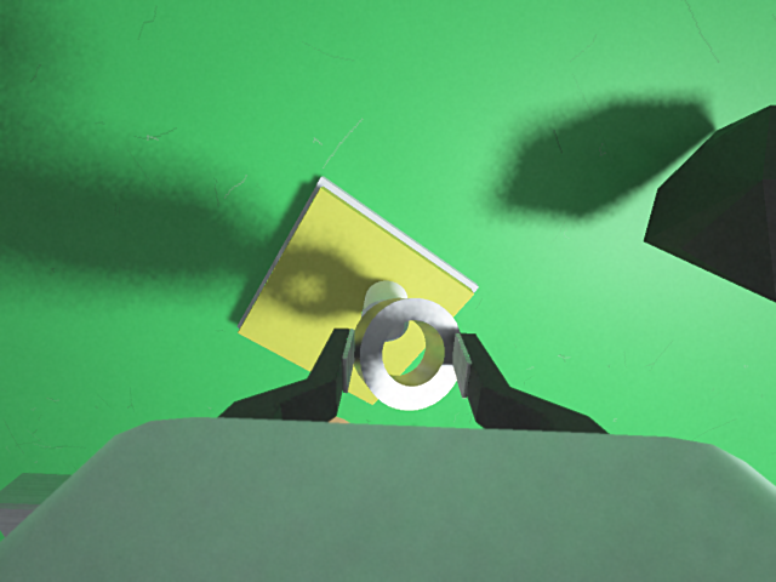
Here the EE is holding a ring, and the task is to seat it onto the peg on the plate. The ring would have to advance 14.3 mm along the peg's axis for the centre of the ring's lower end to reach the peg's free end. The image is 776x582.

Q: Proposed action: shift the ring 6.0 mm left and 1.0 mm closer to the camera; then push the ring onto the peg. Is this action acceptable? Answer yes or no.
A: No. Tilt the ring's tail end 17.7 degrees left and 26.7 degrees farther from the camera, pivoting on its leading end. Then make that move, and slide it straight on.
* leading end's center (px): [398, 346]
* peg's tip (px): [384, 324]
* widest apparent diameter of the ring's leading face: 97 px
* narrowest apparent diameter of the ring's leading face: 90 px
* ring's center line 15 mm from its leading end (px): [413, 353]
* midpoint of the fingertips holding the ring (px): [404, 346]
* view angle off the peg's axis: 31.3 degrees
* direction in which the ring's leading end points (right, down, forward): [-0.29, 0.02, 0.96]
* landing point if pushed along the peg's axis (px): [398, 326]
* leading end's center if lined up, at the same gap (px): [383, 343]
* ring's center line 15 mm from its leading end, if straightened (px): [399, 372]
